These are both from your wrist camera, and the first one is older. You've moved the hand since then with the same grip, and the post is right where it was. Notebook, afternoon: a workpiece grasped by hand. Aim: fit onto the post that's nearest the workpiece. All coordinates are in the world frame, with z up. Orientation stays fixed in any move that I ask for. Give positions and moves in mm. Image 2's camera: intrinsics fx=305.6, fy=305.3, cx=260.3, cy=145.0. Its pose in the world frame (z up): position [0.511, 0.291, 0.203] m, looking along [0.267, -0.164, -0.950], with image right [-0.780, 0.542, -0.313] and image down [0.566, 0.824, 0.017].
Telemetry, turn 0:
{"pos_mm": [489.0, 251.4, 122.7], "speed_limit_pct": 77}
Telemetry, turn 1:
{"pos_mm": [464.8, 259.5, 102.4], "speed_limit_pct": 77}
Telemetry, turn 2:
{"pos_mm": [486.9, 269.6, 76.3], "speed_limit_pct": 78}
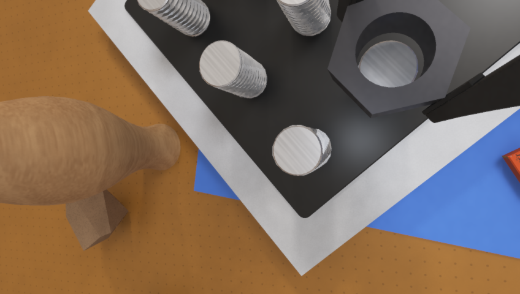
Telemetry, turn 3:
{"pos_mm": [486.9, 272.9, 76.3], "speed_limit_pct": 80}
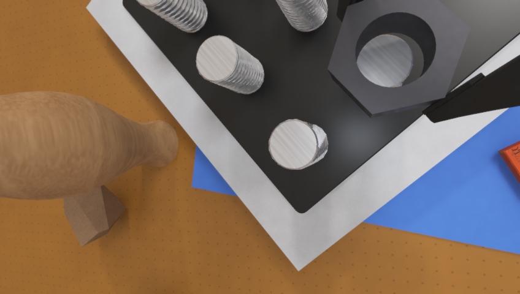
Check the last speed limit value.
80%
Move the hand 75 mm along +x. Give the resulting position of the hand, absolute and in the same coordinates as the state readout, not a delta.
[561.9, 272.9, 76.3]
